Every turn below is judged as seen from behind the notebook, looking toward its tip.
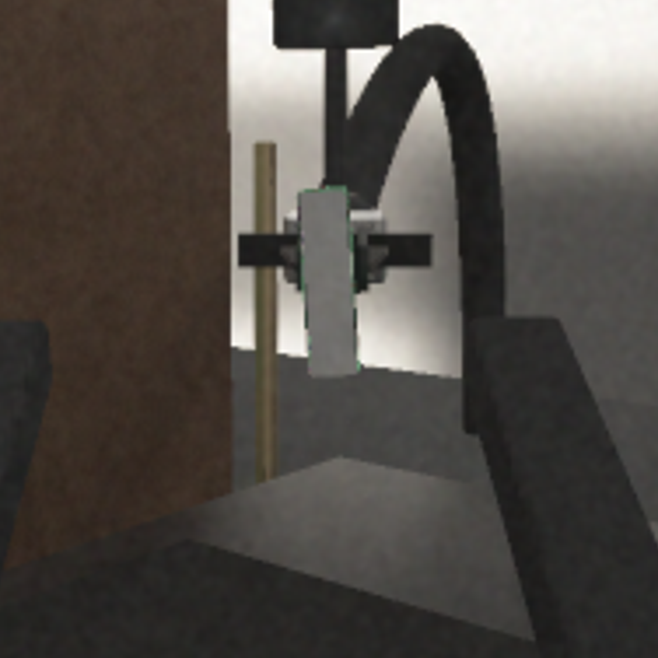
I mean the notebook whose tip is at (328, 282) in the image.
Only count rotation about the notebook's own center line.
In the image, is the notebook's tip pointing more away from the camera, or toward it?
toward
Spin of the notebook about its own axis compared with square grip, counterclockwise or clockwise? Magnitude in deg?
clockwise, 3.8 degrees
